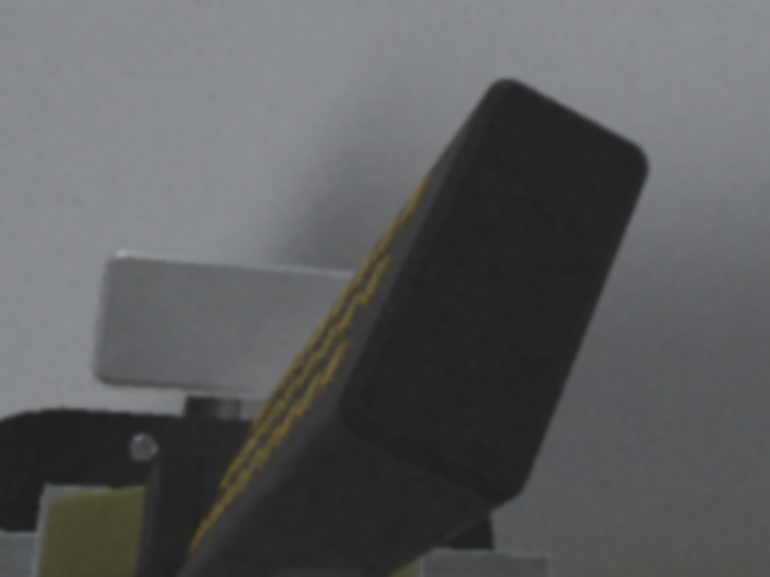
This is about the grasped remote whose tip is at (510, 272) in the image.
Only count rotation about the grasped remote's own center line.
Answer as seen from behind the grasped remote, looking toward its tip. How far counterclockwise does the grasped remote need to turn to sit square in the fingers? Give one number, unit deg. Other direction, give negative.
-22
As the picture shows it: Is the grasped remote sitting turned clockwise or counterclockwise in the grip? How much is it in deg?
clockwise, 22°
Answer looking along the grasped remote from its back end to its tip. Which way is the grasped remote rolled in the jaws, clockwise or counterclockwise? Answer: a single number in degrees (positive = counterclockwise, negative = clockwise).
22
